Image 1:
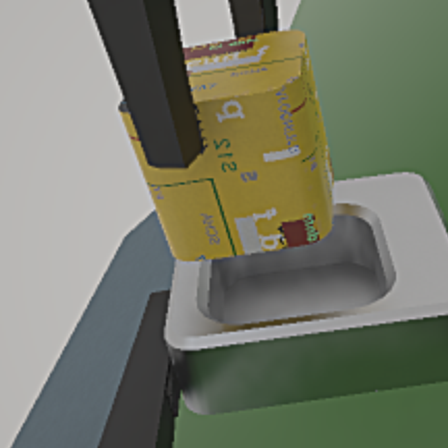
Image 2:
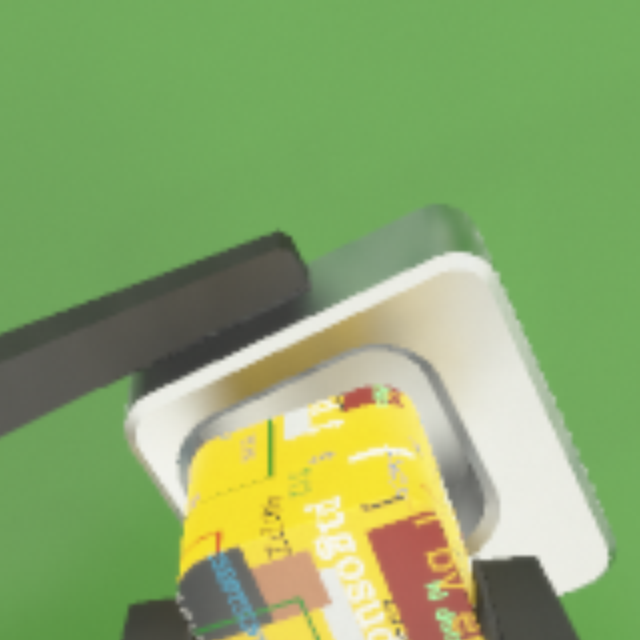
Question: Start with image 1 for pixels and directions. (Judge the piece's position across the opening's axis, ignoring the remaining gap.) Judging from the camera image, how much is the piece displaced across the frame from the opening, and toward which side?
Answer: 6 mm toward the left
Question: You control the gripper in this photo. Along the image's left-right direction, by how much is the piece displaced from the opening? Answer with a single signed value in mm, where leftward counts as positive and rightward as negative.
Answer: +6 mm
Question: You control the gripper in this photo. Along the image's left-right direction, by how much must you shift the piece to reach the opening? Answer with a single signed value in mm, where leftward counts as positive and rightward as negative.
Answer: -6 mm
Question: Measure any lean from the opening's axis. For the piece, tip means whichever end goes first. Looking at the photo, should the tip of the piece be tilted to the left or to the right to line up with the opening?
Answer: To the left.
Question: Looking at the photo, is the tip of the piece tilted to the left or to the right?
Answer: To the right.
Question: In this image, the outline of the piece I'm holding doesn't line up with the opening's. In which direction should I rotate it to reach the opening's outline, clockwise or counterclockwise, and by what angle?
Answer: Counterclockwise, 6°.
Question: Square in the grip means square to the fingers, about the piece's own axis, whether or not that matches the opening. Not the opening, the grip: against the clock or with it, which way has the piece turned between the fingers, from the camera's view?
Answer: against
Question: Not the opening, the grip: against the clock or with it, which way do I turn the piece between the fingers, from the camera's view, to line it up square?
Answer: with
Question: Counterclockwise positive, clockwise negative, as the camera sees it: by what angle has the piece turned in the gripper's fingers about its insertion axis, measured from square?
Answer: 14°
